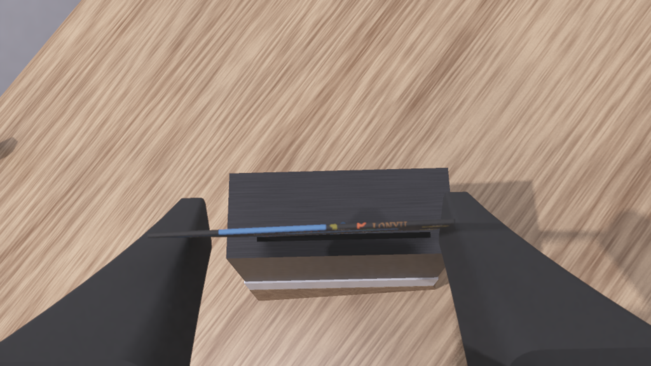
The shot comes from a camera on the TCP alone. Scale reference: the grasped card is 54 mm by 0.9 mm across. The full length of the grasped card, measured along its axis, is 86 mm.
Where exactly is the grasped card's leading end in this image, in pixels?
[348, 231]
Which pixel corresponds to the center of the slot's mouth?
[343, 236]
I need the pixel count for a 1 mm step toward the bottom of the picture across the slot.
3.1
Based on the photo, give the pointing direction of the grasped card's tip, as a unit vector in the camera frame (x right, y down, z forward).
[0.14, 0.09, 0.99]
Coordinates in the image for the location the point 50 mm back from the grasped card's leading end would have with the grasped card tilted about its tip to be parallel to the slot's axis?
[350, 176]
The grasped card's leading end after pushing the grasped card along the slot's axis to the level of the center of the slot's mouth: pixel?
[348, 234]
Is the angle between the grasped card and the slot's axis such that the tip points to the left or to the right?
Right
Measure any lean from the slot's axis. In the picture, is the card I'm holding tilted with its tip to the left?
No
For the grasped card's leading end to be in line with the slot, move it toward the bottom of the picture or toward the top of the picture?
Down
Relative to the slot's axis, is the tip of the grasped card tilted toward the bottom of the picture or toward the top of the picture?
Up
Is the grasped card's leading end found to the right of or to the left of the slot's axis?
Right
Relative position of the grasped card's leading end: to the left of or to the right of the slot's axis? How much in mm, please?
Right, 2 mm
